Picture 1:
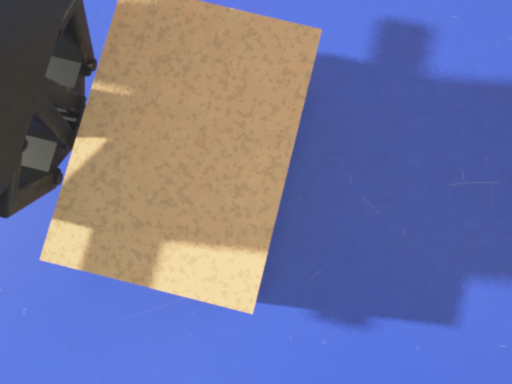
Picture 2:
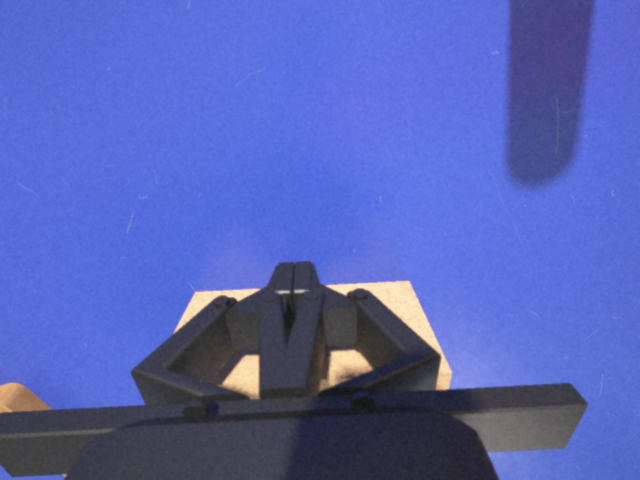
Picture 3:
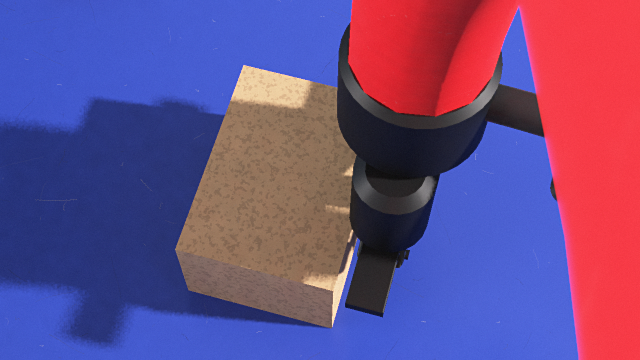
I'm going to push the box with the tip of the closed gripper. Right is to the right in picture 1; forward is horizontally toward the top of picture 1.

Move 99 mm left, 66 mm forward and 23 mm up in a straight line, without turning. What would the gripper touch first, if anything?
Nothing
